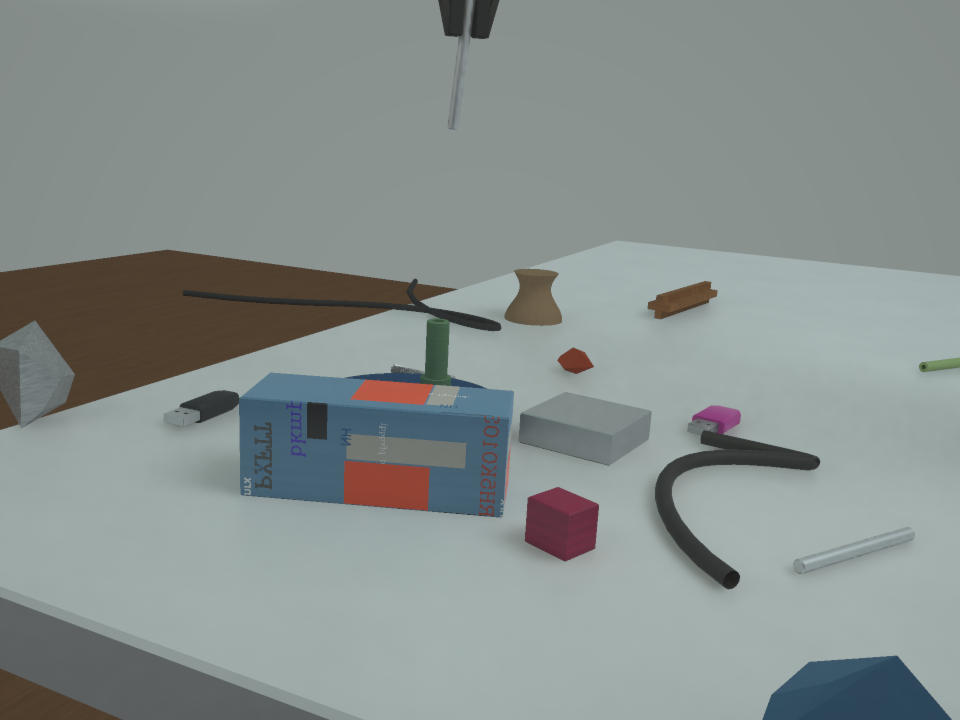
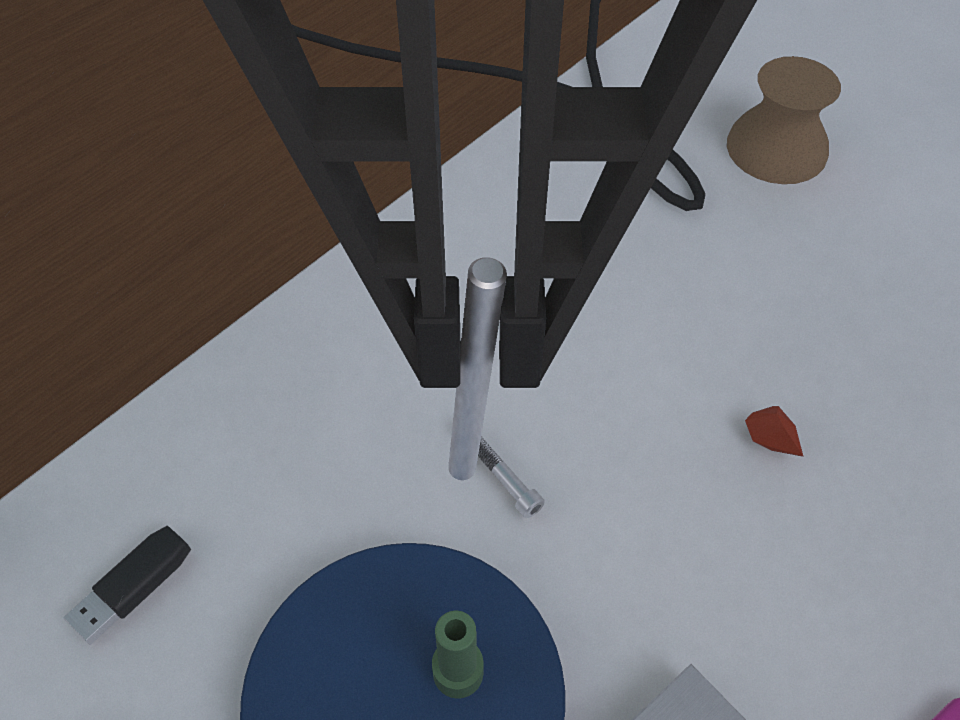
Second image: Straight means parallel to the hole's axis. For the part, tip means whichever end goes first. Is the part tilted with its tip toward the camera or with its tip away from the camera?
It's tilted 4.2° with its tip away from the camera.

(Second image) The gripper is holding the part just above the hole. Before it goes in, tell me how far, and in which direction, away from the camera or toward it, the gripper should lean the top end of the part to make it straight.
4.2 degrees, away from the camera

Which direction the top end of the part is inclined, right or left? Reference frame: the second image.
It is inclined to the right.

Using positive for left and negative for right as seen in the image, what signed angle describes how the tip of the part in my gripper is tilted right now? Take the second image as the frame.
3.8°

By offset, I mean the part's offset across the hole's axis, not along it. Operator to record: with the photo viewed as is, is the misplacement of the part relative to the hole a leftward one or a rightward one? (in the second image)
Rightward
